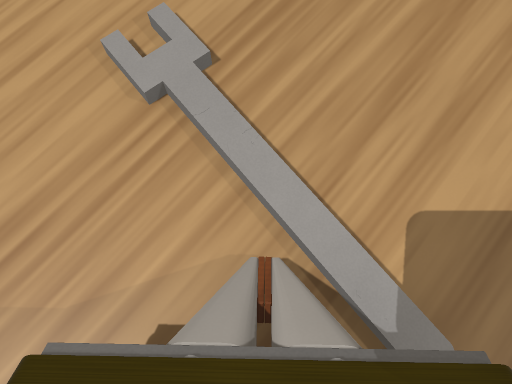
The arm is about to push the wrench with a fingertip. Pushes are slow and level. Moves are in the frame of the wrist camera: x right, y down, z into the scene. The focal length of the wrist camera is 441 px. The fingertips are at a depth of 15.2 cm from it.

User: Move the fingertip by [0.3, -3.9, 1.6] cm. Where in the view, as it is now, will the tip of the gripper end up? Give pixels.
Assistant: [271, 155]

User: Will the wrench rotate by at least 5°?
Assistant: Yes
